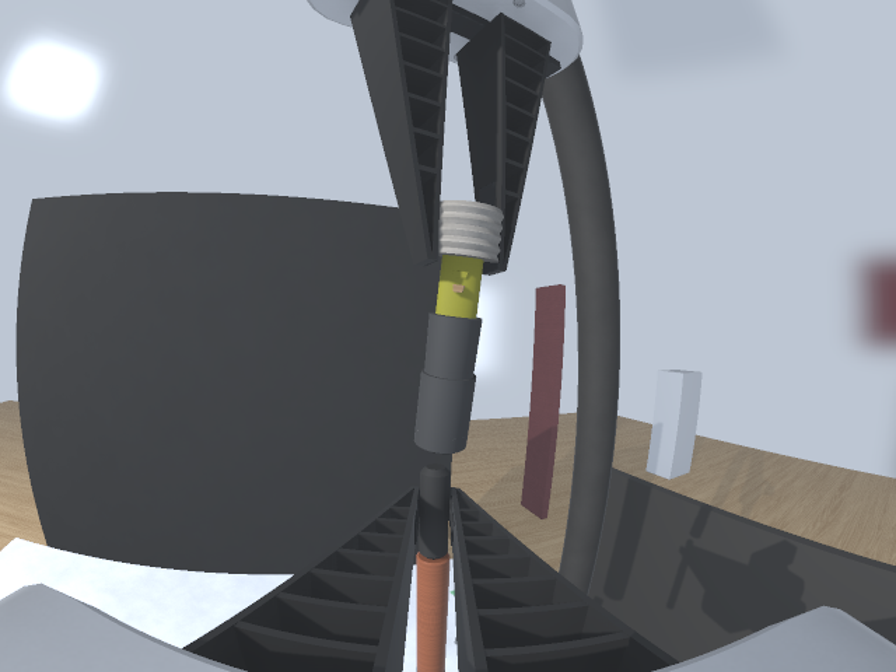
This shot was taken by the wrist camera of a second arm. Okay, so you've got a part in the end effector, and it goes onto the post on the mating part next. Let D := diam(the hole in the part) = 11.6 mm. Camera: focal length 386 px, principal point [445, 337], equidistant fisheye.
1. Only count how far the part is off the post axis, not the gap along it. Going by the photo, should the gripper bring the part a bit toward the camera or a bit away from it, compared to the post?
A bit away from the camera, 4.8 mm.
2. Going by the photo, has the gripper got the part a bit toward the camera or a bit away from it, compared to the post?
A bit toward the camera, 4.8 mm.
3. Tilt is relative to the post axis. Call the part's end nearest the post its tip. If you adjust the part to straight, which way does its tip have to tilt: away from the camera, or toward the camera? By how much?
Toward the camera, 8 degrees
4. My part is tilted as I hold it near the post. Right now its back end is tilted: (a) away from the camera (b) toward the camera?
b
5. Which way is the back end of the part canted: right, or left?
It's canted right.
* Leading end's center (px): [440, 442]
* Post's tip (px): [435, 466]
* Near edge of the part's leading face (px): [439, 454]
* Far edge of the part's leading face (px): [440, 433]
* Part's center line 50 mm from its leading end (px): [458, 291]
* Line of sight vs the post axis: 70°
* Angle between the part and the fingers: 14°
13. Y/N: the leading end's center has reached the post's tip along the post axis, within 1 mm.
No
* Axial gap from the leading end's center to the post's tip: 10.2 mm
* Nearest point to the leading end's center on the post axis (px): [436, 439]
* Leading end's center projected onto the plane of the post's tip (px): [439, 471]
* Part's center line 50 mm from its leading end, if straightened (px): [444, 291]
